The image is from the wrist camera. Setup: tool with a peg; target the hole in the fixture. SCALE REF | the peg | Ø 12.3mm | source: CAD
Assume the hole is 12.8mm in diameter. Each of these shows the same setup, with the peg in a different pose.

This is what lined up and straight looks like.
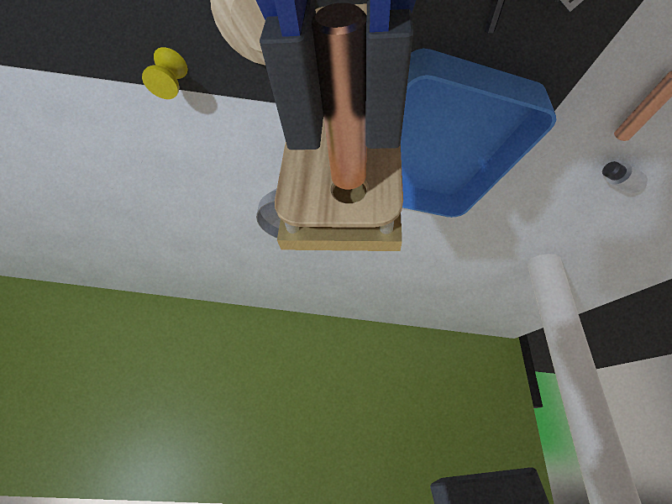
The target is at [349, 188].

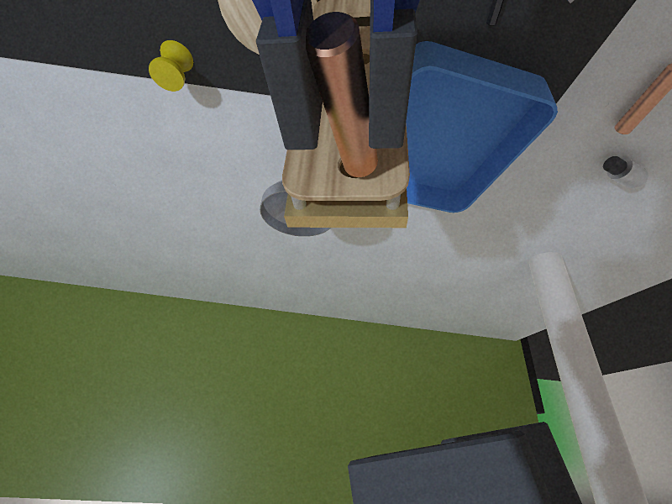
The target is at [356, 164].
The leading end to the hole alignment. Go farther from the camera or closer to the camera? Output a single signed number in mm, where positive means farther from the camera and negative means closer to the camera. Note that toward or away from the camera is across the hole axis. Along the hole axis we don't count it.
+3.5
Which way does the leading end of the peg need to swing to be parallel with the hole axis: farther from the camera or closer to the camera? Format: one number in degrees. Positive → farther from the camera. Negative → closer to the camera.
-13
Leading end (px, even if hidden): [360, 163]

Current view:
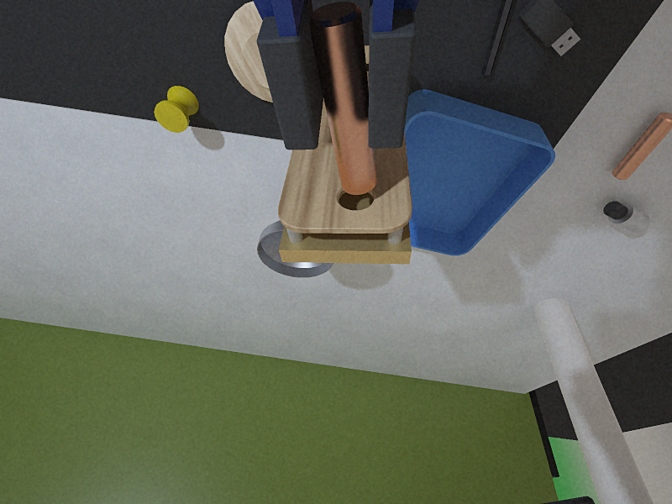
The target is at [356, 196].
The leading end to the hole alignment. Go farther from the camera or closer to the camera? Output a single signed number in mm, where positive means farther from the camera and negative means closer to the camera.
-1.2
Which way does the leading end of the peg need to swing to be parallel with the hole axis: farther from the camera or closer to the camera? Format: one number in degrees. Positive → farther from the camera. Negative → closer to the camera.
-2
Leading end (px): [359, 184]

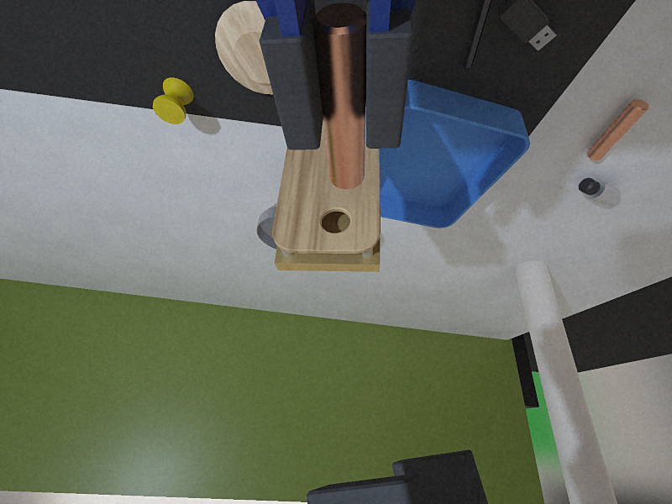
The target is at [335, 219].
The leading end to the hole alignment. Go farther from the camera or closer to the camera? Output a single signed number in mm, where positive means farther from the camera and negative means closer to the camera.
+3.4
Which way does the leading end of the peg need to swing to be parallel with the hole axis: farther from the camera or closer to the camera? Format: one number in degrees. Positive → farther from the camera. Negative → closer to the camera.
0
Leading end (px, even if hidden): [346, 177]

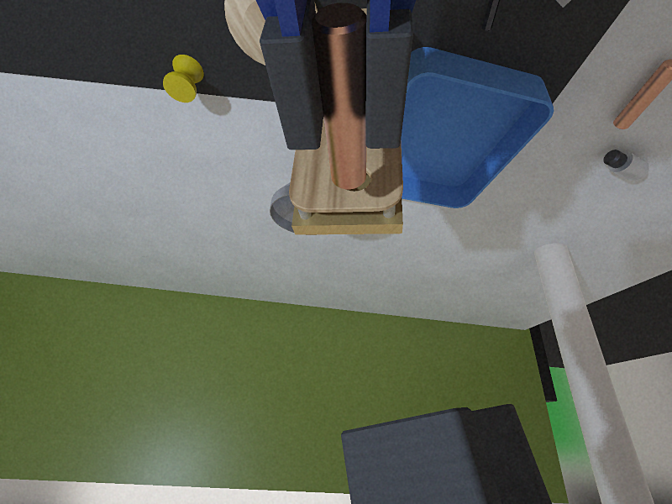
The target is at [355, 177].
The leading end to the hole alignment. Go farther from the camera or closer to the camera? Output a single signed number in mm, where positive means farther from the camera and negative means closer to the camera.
+13.7
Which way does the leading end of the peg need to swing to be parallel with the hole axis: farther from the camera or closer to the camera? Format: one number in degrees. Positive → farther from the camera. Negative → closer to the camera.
0
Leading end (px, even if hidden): [348, 177]

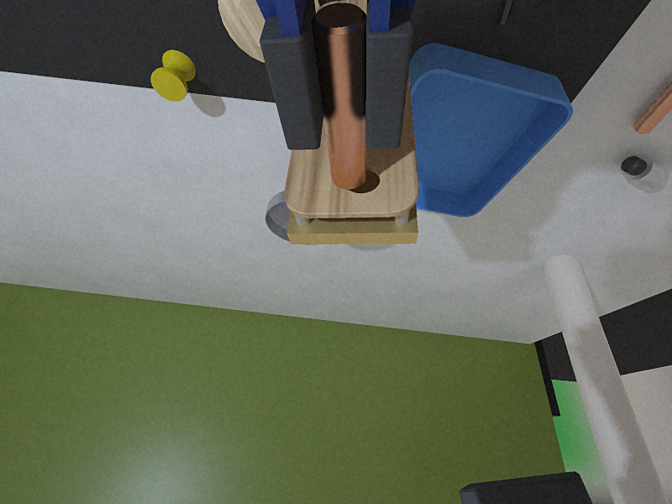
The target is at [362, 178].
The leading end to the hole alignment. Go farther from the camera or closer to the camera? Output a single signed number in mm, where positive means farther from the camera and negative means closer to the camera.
-0.5
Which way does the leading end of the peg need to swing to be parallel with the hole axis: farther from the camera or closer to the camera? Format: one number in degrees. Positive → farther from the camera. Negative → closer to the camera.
-1
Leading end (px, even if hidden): [348, 177]

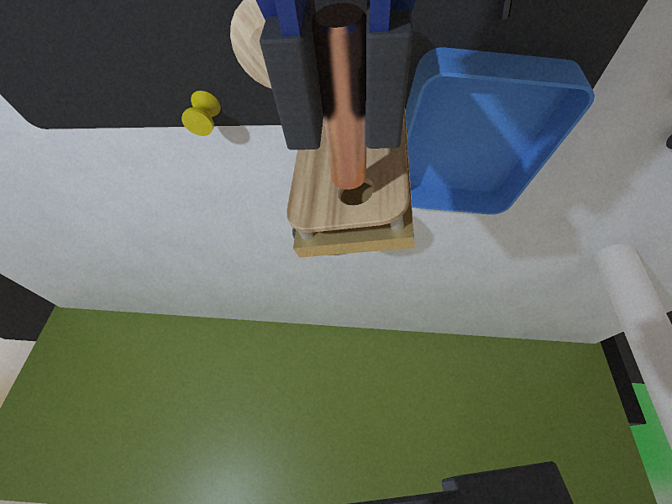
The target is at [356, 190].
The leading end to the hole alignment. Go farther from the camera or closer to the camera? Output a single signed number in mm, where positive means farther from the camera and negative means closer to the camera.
+1.3
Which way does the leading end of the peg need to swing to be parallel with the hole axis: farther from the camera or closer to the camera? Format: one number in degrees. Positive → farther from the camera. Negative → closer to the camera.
-5
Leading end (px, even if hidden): [348, 177]

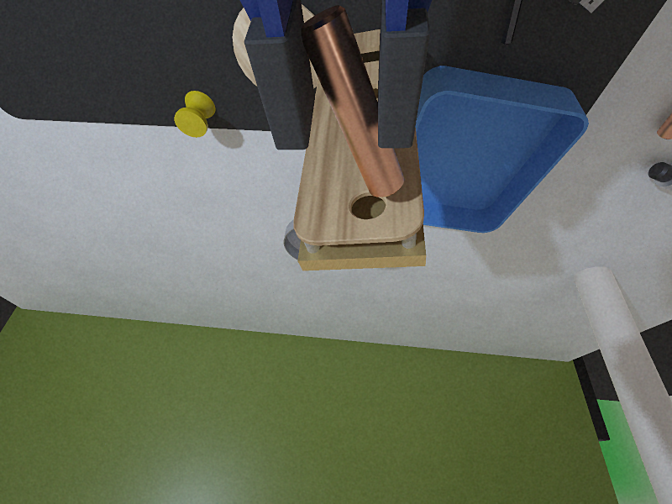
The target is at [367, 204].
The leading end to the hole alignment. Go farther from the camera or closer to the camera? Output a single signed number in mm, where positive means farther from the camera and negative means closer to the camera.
+0.9
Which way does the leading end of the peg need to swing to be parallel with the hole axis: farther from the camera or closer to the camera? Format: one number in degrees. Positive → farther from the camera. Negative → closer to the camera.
+10
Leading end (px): [387, 186]
